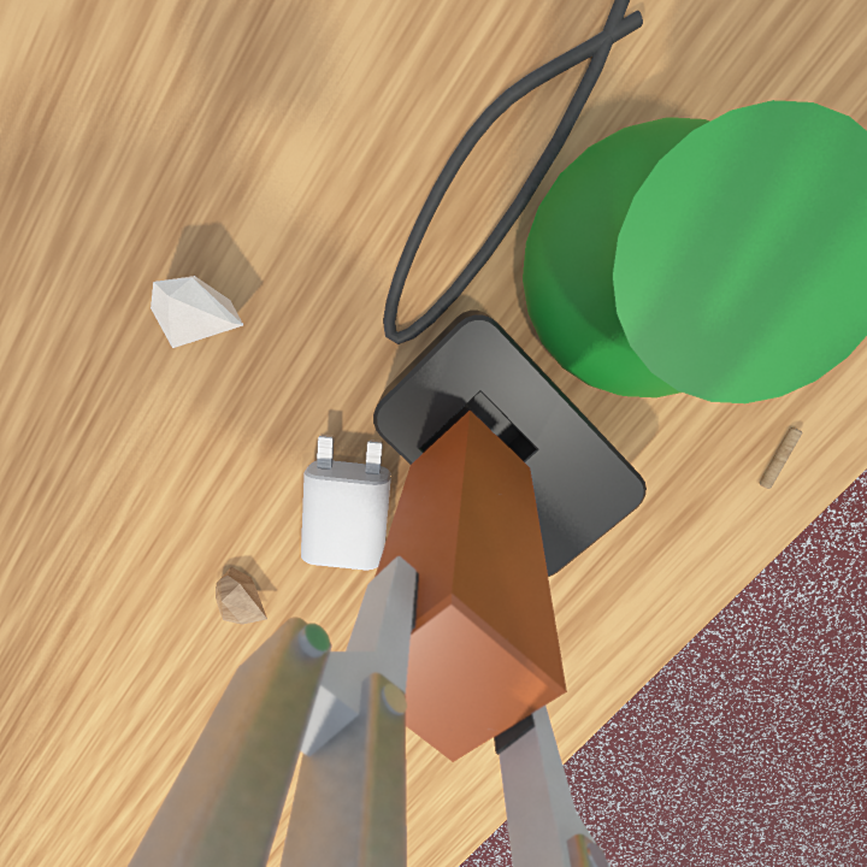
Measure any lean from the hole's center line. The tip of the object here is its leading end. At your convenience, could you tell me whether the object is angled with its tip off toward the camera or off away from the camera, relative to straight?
Toward
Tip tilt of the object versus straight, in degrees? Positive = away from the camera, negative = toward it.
-5°
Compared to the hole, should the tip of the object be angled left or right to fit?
Left.
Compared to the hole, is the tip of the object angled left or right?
Right.
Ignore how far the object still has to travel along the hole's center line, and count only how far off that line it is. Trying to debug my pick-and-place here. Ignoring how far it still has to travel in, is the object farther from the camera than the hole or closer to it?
Farther
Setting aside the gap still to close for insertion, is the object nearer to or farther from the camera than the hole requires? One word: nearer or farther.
farther
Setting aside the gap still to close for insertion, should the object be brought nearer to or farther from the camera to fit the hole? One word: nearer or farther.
nearer
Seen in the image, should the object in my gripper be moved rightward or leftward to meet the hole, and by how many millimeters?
Rightward, 4.7 mm
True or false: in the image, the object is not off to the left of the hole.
False
